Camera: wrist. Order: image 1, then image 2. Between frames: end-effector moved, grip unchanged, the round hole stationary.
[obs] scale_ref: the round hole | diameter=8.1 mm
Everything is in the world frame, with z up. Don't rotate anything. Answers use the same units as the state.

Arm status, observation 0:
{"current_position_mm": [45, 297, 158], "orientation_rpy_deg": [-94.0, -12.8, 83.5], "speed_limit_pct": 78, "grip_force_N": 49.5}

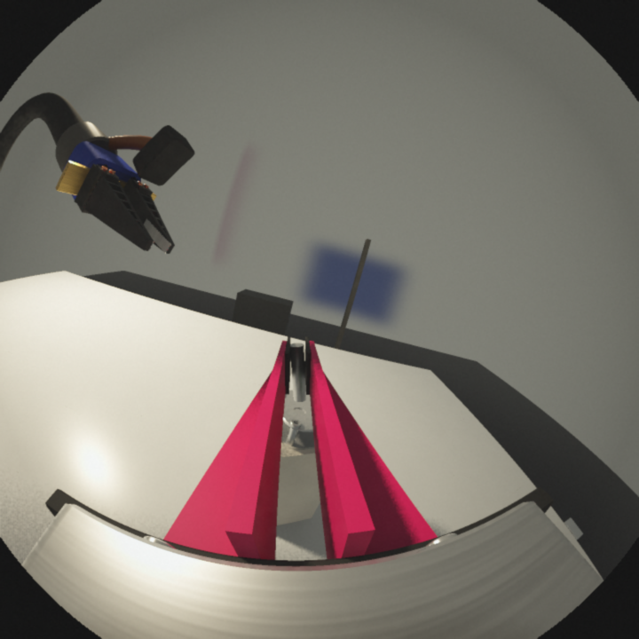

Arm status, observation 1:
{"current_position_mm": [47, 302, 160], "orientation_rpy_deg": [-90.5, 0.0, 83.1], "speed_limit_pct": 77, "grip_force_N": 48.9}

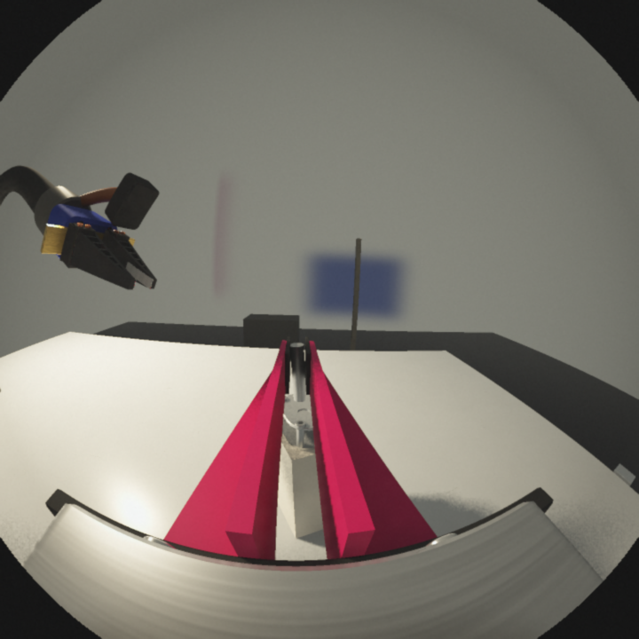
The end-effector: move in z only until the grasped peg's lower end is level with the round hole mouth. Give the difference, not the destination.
[0, 0, -13]
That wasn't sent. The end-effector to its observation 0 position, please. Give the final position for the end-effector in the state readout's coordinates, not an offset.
[45, 297, 158]
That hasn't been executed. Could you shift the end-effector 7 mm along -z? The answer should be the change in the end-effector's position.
[0, 0, -7]
